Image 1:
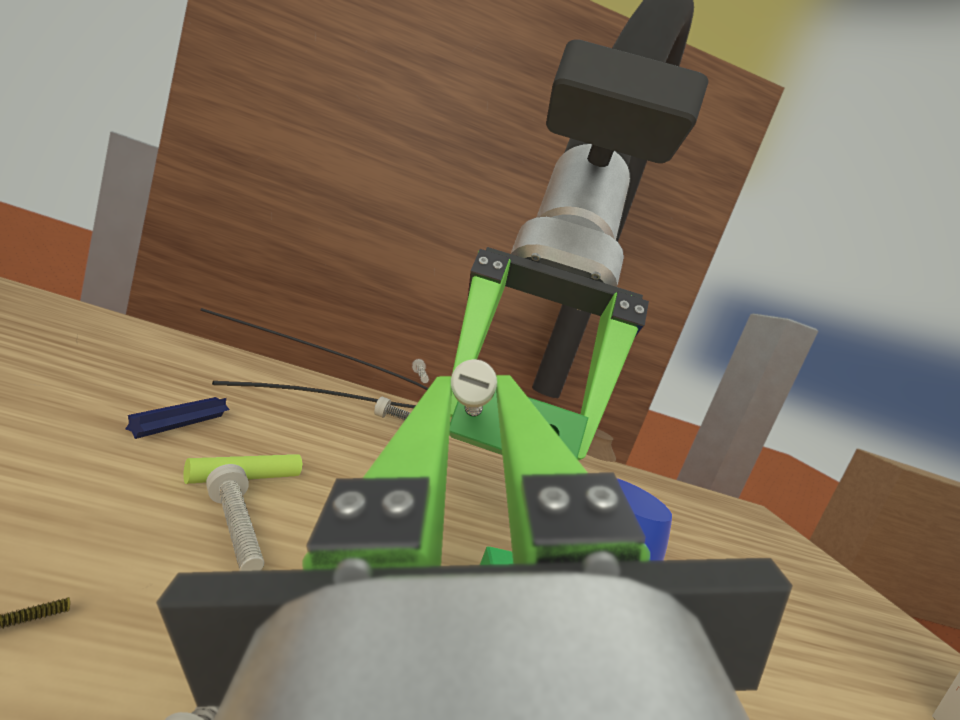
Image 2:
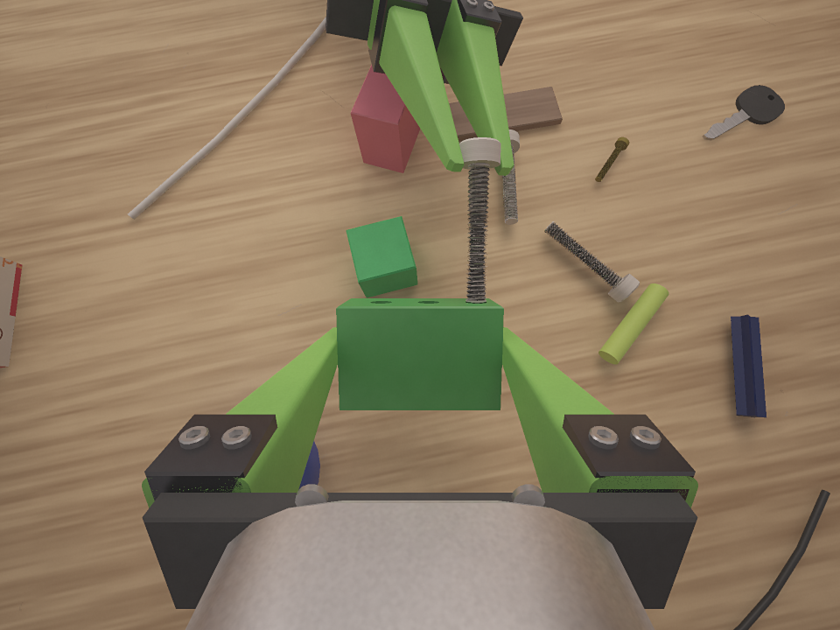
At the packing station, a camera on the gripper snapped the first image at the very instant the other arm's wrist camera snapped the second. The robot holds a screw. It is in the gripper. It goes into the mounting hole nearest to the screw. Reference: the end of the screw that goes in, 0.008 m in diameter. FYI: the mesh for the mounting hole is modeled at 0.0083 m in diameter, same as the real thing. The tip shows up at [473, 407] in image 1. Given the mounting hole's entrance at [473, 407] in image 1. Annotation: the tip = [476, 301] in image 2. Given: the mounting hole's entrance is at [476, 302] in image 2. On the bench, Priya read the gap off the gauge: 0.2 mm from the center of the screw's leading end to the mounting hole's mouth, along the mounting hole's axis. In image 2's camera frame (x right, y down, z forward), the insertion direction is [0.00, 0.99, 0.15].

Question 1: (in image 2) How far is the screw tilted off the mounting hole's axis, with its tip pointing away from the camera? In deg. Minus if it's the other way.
0
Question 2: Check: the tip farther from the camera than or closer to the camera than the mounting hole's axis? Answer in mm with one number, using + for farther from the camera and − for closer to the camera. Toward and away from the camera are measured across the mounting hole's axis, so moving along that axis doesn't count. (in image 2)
0
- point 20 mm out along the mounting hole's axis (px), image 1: [473, 400]
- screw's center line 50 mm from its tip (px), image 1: [473, 385]
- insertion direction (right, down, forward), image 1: [-0.01, 0.25, 0.97]
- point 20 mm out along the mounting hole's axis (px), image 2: [477, 249]
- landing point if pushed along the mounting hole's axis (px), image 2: [476, 302]
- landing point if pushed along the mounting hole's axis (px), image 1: [473, 407]
